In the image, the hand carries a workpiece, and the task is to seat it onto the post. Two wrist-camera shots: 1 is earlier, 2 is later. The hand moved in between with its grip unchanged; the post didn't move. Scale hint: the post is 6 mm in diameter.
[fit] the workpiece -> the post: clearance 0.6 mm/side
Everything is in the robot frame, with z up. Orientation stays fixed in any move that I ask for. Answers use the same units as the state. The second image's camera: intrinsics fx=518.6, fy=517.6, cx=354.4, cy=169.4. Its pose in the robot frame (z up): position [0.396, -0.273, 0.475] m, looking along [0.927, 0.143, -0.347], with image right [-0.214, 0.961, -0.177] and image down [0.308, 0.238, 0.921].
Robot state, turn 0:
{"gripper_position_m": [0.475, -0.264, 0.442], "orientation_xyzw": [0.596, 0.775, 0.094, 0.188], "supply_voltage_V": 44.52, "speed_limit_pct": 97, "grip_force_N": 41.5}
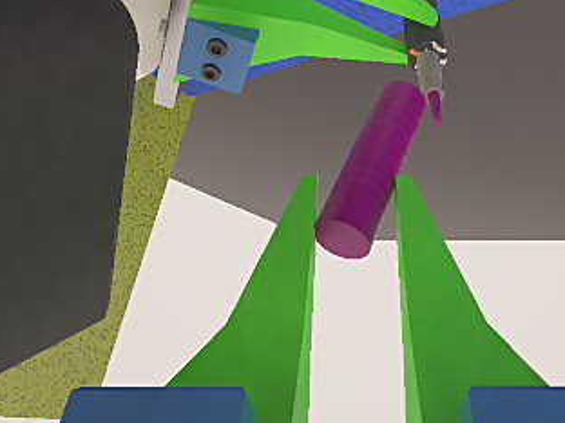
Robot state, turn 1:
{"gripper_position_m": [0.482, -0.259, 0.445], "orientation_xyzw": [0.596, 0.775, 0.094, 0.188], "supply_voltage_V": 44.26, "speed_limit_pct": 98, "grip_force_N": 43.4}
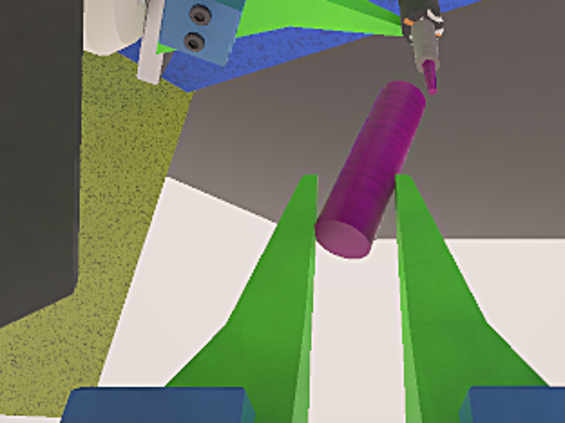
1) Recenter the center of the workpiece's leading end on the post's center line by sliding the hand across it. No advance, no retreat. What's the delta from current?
[0.000, 0.007, -0.001]

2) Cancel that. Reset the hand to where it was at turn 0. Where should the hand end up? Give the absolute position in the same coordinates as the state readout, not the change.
[0.475, -0.264, 0.442]

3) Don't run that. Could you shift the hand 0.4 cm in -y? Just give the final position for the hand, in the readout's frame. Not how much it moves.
[0.482, -0.263, 0.445]

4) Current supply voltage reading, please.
44.26 V
